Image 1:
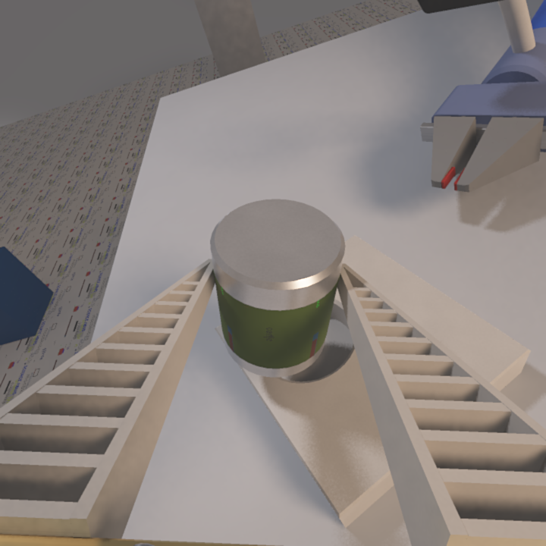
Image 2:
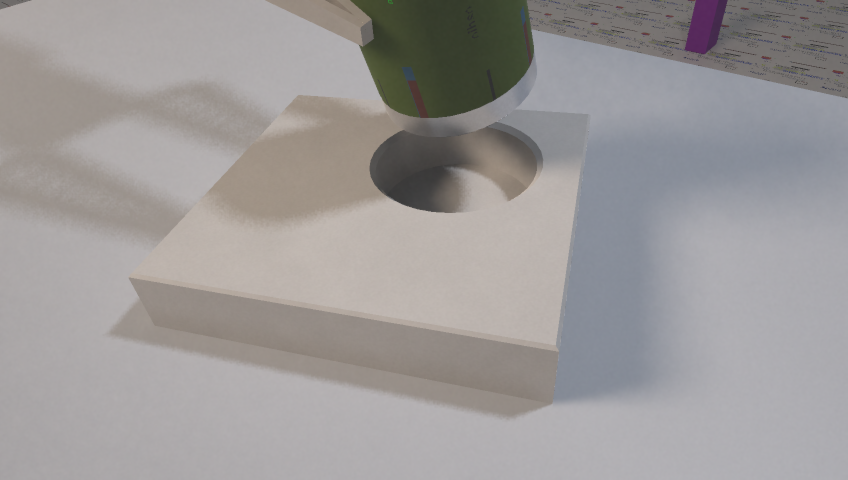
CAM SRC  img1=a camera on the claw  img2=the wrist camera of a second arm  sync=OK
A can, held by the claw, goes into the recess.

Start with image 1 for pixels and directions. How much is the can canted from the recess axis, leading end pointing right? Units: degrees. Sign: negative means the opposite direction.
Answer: -15.2
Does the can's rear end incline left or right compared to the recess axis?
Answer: right
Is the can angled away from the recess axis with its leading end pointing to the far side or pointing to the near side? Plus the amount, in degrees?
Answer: 4.9 degrees to the far side
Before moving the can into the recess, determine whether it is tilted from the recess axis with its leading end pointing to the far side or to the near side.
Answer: far side
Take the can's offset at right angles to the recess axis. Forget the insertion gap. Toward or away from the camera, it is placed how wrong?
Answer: Too much toward the camera
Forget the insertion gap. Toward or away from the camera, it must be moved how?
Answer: Away from the camera
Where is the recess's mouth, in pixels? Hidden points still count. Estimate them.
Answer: (304, 334)
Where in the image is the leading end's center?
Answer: (274, 332)
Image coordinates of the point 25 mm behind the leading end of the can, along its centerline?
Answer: (275, 303)
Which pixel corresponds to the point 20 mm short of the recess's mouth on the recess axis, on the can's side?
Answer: (297, 314)
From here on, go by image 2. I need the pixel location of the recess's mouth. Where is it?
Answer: (455, 160)
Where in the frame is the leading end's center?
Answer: (460, 87)
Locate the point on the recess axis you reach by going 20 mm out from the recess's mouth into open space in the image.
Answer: (453, 110)
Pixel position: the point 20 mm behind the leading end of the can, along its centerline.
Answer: (446, 40)
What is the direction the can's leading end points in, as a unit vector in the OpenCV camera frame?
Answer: [0.28, 0.61, 0.74]
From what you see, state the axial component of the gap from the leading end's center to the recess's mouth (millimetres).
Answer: 20.4
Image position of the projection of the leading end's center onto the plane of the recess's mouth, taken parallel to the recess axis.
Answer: (461, 136)
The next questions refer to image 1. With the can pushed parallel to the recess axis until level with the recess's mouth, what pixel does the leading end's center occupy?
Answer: (283, 351)
